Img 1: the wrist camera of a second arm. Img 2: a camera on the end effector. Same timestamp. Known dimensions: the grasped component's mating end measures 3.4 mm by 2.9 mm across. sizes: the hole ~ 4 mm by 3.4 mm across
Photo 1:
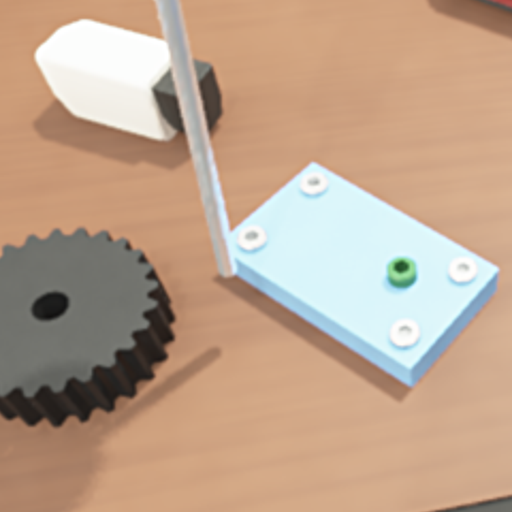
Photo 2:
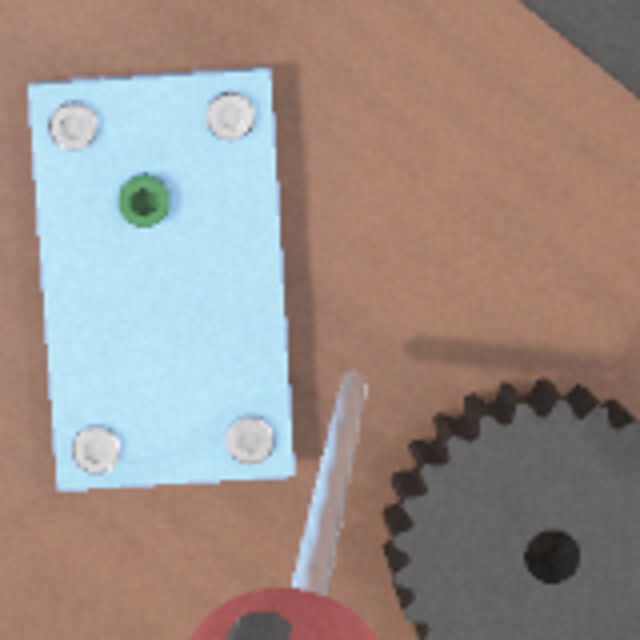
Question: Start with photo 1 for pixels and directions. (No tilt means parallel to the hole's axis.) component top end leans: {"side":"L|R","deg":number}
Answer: {"side":"R","deg":5.3}

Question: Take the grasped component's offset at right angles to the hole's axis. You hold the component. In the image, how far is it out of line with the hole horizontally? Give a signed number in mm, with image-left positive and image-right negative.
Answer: +34.0 mm

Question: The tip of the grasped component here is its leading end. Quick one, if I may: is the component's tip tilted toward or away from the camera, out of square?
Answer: Toward
